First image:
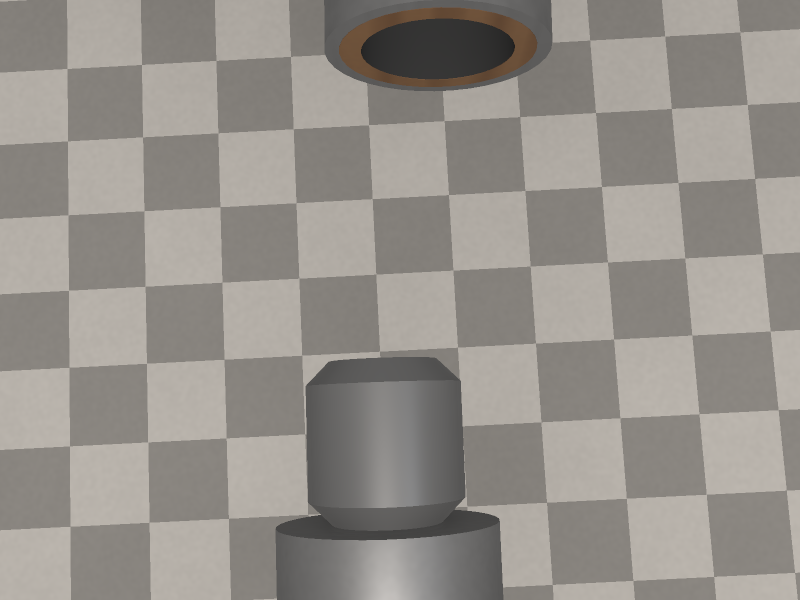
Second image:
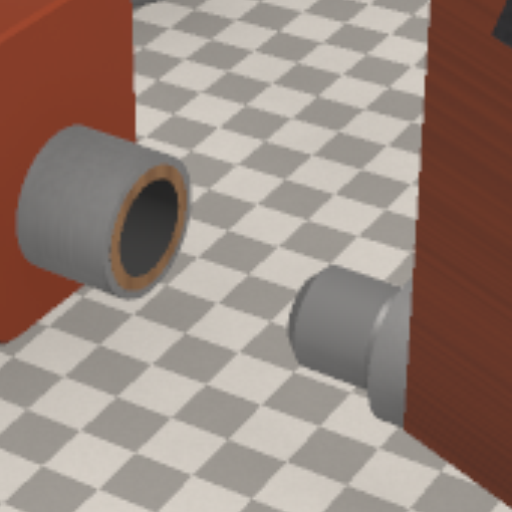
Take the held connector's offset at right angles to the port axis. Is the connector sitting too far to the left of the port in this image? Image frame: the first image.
Yes
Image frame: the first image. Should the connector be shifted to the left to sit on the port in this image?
No
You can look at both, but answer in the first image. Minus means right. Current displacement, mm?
5.3 mm
